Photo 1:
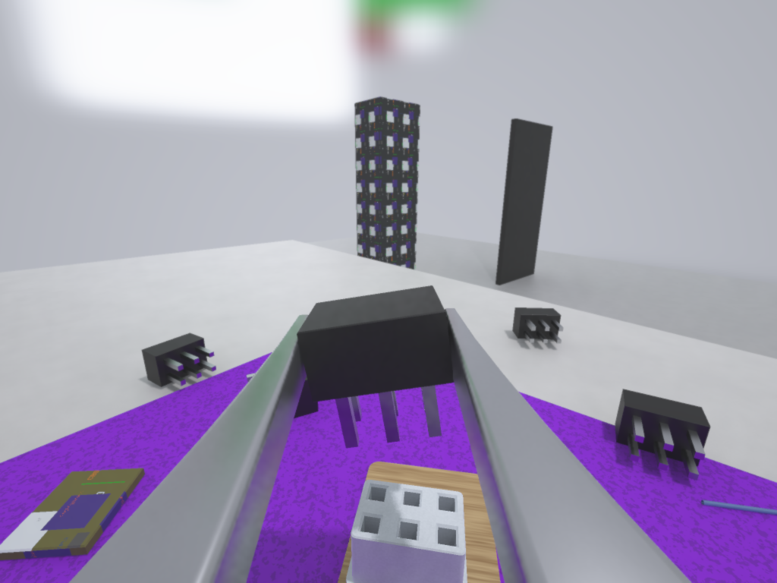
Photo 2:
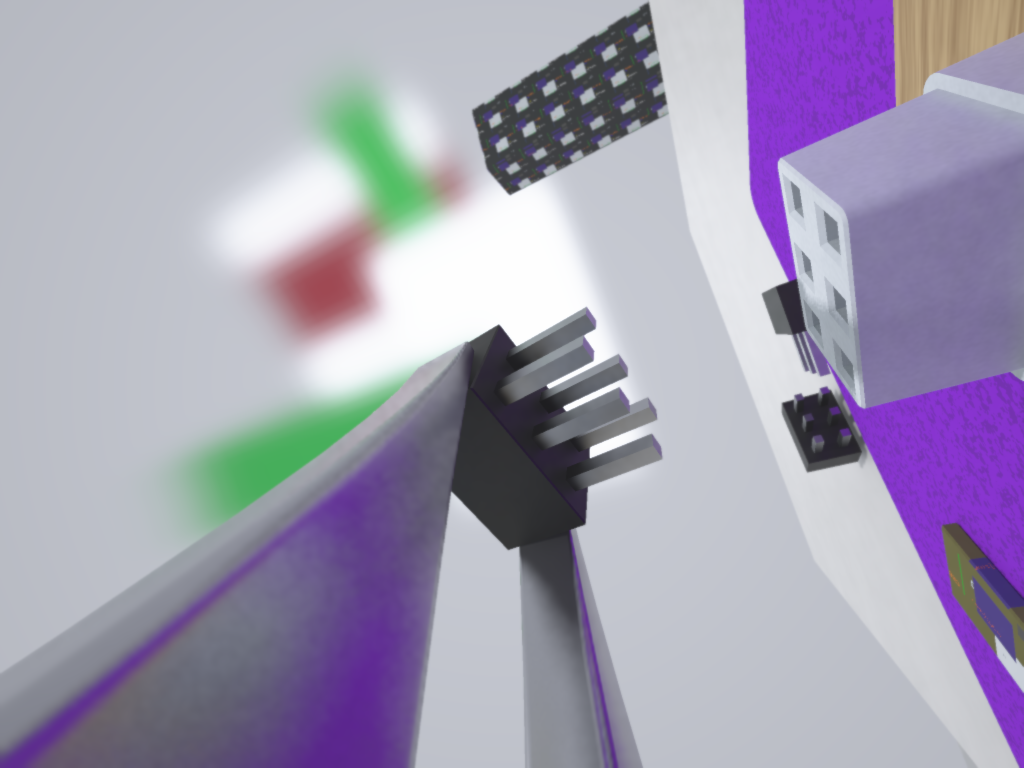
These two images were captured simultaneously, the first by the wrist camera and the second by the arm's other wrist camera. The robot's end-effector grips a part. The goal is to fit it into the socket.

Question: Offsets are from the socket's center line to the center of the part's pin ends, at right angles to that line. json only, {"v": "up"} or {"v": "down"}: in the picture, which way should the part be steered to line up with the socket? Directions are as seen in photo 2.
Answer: {"v": "up"}
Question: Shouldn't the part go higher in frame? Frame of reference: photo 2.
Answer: Yes
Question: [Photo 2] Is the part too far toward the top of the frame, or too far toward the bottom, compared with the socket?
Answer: Too far toward the bottom
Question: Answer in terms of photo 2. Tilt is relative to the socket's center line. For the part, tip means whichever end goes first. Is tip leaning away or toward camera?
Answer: toward
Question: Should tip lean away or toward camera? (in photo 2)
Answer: away
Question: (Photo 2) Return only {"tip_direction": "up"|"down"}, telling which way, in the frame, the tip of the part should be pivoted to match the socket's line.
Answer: {"tip_direction": "down"}
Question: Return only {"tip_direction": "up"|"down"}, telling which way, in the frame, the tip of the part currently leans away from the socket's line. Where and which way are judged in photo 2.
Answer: {"tip_direction": "up"}
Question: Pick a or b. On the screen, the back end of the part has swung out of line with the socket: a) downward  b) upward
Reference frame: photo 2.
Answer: a
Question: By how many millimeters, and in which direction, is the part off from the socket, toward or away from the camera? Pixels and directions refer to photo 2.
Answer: 3.7 mm away from the camera
